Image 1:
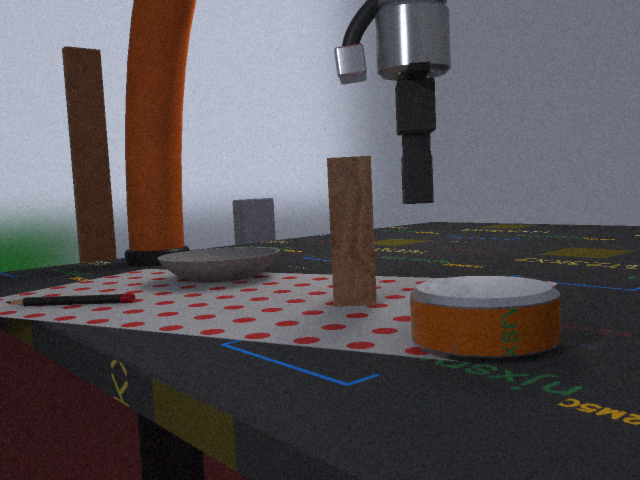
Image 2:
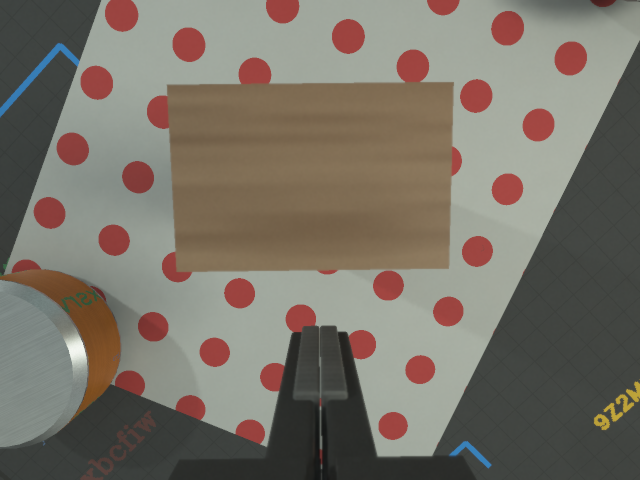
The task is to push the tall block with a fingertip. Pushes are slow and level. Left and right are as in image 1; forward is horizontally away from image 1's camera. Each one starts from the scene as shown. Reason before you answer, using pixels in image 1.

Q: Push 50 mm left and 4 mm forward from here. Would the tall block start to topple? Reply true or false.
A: Center of mass: [352, 229]
Path: [418, 203] to [357, 206]
The push is 80 mm up, and the edge of the base is 17 mm past the center of mass.
Tipping takes table friction over about 0.2, and most tables have more.
Answer: true

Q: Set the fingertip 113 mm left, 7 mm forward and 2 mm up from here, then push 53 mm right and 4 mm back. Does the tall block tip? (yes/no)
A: Center of mass: [352, 229]
Path: [283, 207] to [346, 204]
The push is 81 mm up, and the edge of the base is 17 mm past the center of mass.
Tipping takes table friction over about 0.2, and most tables have more.
Answer: yes
